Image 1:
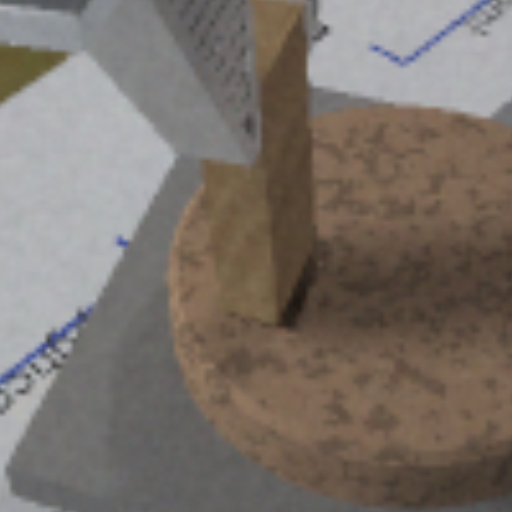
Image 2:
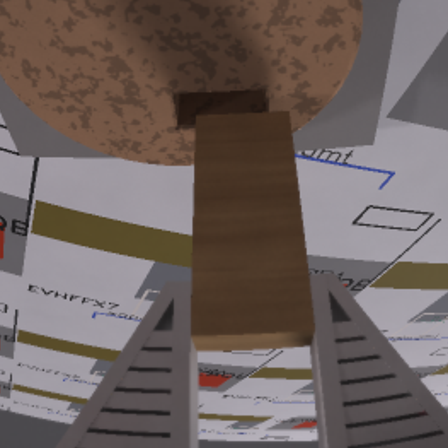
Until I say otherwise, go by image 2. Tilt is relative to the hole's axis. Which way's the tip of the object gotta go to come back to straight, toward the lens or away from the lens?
Away

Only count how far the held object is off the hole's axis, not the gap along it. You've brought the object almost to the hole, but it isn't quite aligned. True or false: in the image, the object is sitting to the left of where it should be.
False

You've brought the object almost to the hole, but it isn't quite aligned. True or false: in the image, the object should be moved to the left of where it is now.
True
